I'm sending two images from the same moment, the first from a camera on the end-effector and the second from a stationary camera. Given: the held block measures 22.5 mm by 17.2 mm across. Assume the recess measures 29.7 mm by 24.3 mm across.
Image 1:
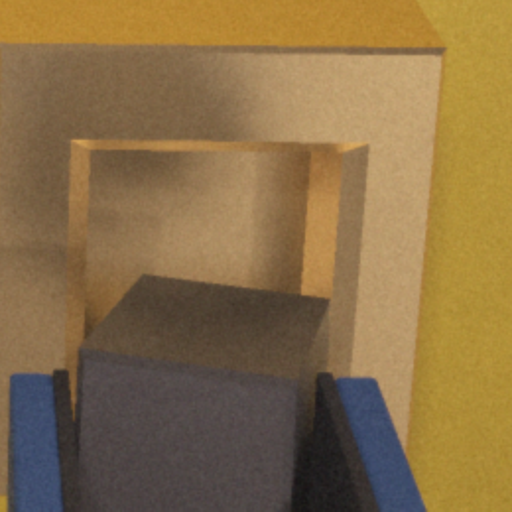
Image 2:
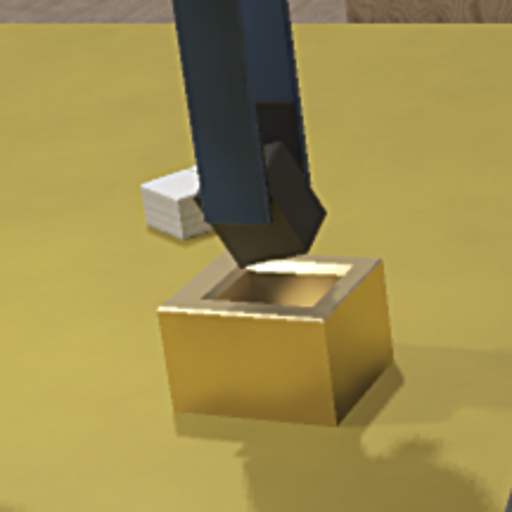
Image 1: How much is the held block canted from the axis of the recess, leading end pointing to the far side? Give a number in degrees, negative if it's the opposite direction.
21
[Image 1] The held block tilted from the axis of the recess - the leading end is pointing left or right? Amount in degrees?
right, 13°
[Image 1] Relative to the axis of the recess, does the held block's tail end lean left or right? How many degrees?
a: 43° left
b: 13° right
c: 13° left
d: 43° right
c
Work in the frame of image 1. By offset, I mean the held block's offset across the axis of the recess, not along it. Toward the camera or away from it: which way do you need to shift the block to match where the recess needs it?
Toward
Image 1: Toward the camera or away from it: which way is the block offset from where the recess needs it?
Away
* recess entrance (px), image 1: (211, 298)
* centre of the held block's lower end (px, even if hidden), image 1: (229, 407)
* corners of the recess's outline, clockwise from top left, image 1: (91, 159), (347, 161), (326, 432), (82, 429)
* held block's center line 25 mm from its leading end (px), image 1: (180, 503)
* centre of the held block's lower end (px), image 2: (285, 242)
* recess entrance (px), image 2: (276, 282)
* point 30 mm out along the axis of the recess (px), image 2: (263, 180)
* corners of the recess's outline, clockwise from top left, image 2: (209, 296), (247, 262), (343, 268), (308, 303)
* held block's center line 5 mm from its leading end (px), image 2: (276, 229)
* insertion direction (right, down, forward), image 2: [0.12, 0.93, 0.36]
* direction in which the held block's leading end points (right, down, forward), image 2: [0.48, 0.74, 0.46]
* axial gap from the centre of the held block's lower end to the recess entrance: 11.9 mm
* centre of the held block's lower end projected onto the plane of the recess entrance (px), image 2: (290, 282)
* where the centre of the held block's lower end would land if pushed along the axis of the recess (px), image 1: (212, 334)
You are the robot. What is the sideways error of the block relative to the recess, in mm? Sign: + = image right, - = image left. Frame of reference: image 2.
+3.6 mm
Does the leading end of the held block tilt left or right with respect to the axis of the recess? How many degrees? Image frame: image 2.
right, 23°
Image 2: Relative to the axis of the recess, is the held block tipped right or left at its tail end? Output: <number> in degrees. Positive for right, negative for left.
-23
